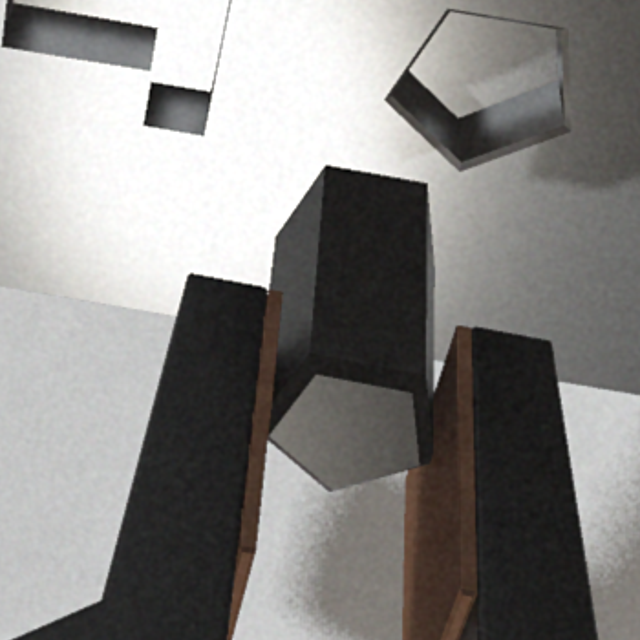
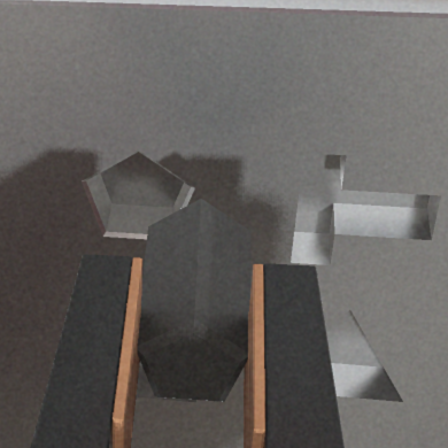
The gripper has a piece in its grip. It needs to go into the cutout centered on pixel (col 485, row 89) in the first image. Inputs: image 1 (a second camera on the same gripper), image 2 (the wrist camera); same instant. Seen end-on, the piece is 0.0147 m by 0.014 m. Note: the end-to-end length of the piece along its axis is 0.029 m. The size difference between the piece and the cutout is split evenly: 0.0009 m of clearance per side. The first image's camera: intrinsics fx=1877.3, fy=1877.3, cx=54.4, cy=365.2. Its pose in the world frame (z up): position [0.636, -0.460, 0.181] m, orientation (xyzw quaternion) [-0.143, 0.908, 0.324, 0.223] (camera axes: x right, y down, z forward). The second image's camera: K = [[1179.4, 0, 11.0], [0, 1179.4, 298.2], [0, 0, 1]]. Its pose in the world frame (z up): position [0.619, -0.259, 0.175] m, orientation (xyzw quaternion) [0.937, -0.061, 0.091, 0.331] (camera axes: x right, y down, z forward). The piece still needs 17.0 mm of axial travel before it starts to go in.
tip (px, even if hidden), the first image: (360, 223)
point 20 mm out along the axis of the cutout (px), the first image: (496, 211)
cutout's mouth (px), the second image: (137, 200)
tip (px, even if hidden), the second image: (198, 237)
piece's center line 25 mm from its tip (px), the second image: (192, 351)
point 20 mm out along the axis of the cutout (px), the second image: (123, 275)
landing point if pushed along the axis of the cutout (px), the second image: (205, 174)
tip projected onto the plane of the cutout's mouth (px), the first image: (361, 121)

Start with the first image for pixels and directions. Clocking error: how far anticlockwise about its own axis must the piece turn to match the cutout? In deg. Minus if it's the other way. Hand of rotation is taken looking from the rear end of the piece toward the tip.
0

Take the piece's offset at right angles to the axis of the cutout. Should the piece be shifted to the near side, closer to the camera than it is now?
Yes

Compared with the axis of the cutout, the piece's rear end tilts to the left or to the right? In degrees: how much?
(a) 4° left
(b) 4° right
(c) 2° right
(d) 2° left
d

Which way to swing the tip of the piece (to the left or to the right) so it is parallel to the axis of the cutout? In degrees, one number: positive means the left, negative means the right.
+2

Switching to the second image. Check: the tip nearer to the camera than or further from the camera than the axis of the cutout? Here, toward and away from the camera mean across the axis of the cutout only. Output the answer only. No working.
nearer

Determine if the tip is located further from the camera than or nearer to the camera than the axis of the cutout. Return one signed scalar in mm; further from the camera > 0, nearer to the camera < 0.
-6.7
